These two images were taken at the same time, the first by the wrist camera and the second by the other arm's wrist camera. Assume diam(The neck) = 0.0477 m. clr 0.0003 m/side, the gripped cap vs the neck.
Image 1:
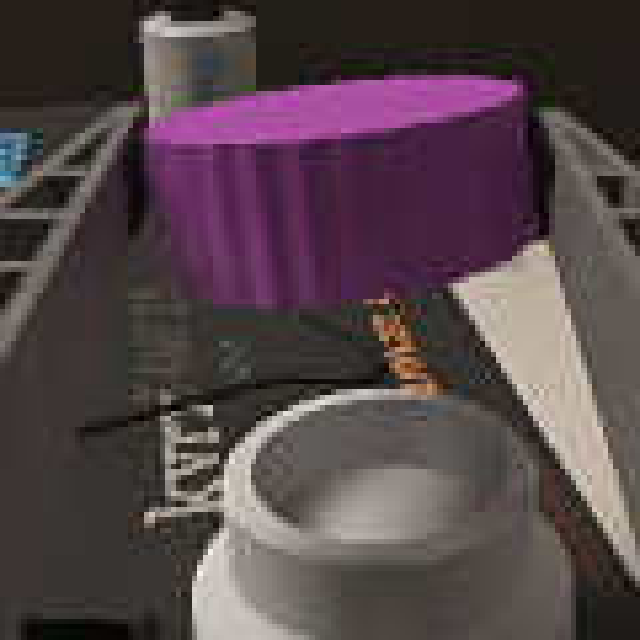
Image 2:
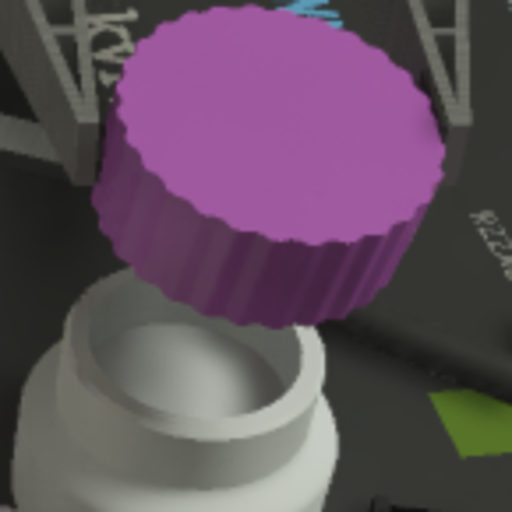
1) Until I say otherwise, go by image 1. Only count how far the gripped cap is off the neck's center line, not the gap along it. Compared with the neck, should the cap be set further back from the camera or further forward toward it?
Further forward

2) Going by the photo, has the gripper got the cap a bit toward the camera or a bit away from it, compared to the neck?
A bit away from the camera, 2.7 mm.

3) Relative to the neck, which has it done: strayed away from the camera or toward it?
away

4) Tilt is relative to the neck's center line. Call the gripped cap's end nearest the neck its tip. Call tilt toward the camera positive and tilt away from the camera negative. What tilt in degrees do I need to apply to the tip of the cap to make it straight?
-8°

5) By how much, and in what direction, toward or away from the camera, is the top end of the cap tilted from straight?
8° away from the camera

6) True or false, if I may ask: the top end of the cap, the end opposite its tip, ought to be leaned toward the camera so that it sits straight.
True

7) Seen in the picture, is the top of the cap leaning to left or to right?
left

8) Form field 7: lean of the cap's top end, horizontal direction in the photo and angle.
Left, 5°

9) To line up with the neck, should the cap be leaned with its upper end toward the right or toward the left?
Its upper end should be leaned toward the right.

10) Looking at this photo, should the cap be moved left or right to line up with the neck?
It should be moved right.
